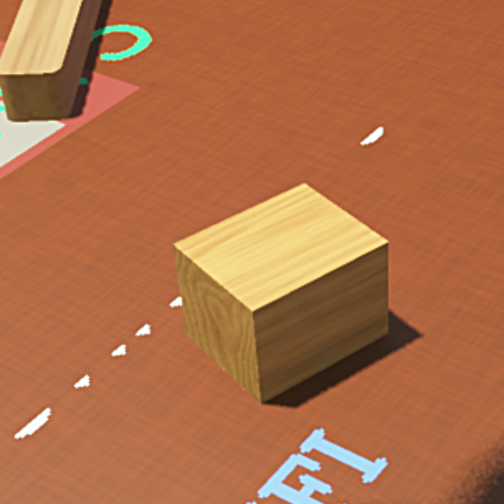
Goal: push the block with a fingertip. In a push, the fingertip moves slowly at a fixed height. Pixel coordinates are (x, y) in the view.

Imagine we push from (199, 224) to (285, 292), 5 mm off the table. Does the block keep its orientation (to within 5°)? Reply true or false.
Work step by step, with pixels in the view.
In the view, it goes mostly right.
The center of mass is at (283, 289). Projected to the push's height, it's at (285, 317).
The push's line passes above the center of mass.
Pushing right, above the center of mass, turns it clockwise.
Answer: false
